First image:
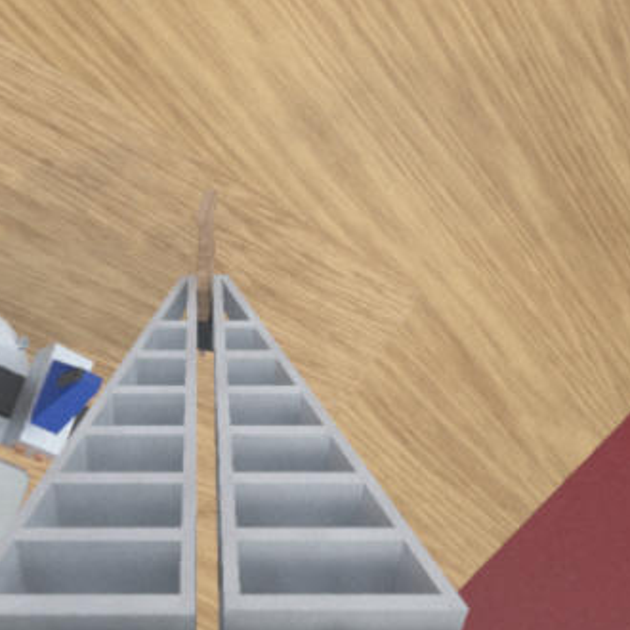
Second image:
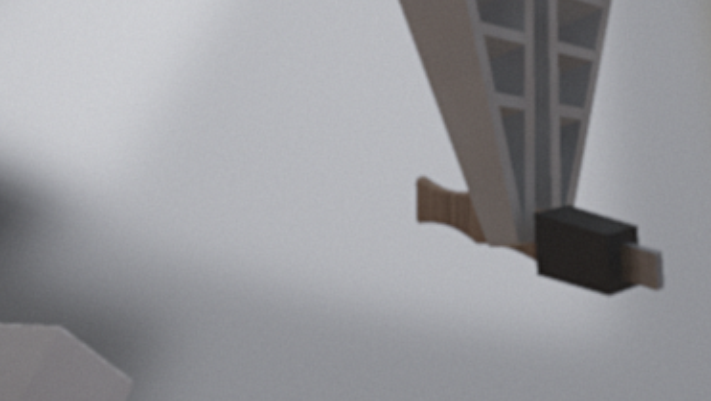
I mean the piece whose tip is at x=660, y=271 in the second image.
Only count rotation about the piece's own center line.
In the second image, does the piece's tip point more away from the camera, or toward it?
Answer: toward
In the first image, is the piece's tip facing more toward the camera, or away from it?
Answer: away
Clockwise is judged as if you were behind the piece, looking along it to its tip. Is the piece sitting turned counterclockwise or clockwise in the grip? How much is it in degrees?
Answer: clockwise, 12 deg
